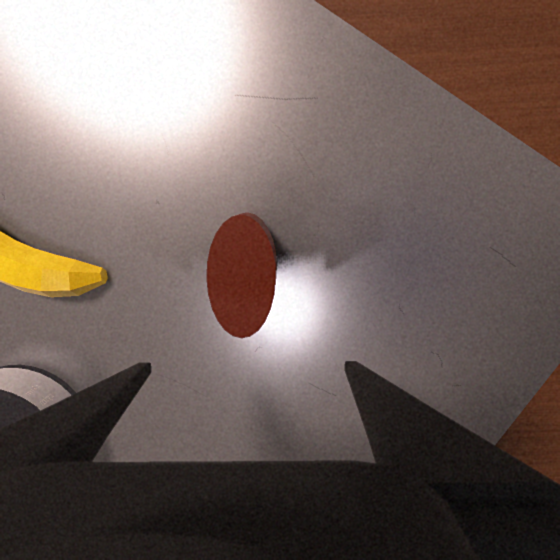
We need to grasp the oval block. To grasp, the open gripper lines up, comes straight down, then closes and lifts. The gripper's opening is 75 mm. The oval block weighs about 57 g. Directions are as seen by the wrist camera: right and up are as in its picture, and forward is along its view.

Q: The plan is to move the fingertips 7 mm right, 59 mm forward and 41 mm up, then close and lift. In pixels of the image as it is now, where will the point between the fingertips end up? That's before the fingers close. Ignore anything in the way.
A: (269, 267)

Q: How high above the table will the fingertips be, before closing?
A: 22 mm

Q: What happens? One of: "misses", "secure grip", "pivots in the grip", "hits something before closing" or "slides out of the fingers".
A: secure grip
